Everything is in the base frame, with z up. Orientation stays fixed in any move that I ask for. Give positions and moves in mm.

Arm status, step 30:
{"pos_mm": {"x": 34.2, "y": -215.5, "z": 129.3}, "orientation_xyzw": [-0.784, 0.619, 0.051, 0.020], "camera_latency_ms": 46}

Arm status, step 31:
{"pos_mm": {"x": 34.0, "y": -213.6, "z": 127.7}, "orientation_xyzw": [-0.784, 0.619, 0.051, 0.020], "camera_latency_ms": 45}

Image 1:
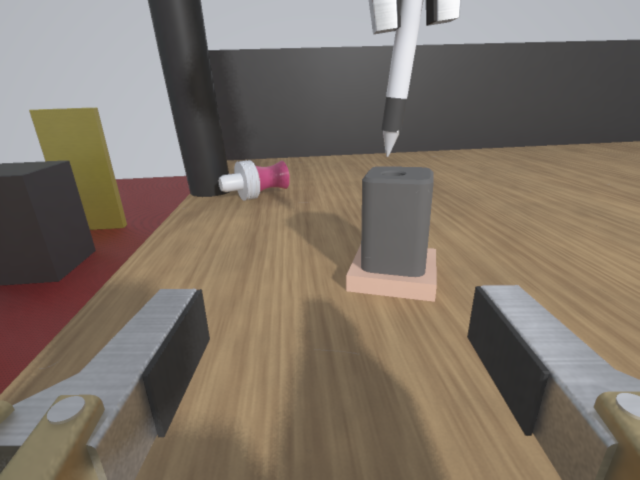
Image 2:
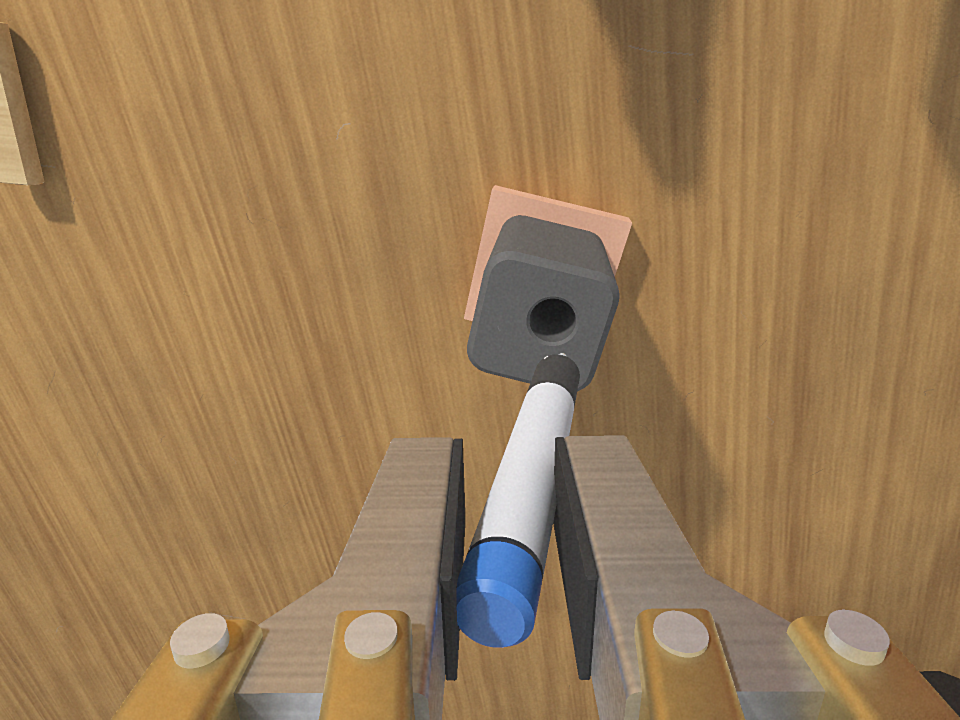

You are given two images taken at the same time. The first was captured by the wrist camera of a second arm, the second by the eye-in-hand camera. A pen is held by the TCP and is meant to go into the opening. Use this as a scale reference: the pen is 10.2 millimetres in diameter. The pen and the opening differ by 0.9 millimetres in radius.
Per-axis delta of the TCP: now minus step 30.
{"x": -0.2, "y": 1.9, "z": -1.6}
